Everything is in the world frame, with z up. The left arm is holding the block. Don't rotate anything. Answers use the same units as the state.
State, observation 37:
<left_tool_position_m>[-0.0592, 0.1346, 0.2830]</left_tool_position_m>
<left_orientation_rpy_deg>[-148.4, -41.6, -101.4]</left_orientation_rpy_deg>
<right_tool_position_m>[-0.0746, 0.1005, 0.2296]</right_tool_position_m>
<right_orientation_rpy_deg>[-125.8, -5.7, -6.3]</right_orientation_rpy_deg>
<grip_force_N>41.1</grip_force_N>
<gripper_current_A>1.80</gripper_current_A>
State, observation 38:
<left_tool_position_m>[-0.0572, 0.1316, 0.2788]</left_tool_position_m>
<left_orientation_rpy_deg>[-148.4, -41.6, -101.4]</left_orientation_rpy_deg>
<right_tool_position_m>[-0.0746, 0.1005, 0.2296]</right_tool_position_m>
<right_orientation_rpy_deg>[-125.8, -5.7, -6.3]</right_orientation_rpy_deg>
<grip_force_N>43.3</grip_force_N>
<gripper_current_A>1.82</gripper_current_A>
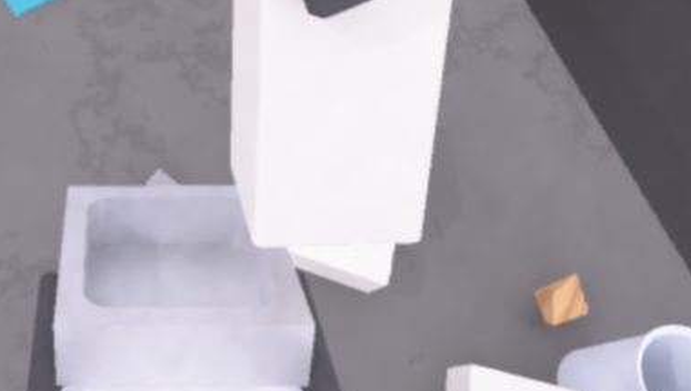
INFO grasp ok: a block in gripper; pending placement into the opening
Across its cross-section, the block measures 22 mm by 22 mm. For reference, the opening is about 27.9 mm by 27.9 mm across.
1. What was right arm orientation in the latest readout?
[-125.8, -5.7, -6.3]

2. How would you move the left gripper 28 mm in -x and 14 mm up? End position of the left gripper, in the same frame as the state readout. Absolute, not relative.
[-0.0852, 0.1316, 0.2928]
